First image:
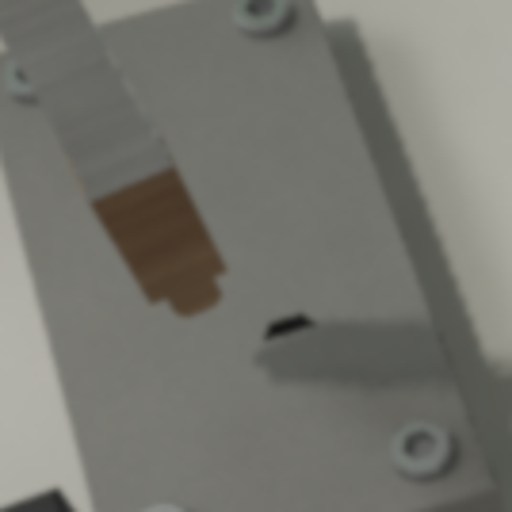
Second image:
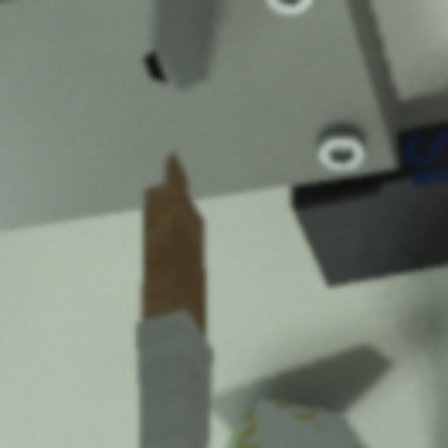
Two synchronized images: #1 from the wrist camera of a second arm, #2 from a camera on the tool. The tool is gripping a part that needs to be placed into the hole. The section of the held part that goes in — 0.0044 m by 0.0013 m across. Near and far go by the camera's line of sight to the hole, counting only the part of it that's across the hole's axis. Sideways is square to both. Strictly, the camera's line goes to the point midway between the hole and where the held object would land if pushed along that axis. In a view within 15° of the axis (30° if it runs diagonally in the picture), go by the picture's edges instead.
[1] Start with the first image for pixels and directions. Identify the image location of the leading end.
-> x=202, y=308
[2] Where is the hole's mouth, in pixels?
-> x=288, y=325
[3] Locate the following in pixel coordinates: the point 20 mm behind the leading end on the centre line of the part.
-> x=133, y=184
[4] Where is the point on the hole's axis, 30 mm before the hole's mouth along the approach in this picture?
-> x=211, y=117
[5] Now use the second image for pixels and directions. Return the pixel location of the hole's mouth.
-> x=154, y=67
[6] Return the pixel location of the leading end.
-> x=174, y=158
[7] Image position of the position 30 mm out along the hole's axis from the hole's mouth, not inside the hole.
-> x=126, y=276
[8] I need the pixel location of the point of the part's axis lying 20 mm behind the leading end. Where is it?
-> x=174, y=306
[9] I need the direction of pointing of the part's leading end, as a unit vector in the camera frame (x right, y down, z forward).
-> [0.00, -0.63, 0.78]
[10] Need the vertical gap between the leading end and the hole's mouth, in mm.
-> 8.0 mm
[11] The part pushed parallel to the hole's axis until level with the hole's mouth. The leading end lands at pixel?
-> x=180, y=108
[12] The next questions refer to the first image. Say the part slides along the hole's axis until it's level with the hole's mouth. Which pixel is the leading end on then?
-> x=222, y=355
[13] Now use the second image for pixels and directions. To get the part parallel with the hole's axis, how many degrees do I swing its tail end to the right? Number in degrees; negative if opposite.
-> -4.4
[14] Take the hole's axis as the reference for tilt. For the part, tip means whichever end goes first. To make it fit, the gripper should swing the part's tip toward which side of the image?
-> Right
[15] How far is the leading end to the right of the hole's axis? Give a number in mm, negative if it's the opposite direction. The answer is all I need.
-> +3.4
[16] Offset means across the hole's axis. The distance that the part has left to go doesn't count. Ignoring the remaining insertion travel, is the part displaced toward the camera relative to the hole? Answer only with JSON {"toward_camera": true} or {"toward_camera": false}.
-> {"toward_camera": false}
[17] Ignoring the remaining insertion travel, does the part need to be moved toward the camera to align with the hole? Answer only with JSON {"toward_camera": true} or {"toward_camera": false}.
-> {"toward_camera": true}
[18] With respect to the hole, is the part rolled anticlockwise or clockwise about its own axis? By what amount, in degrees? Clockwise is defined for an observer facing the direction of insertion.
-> anticlockwise, 6.6°
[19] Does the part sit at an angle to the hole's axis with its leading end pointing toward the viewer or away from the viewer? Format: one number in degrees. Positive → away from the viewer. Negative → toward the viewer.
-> -0.7
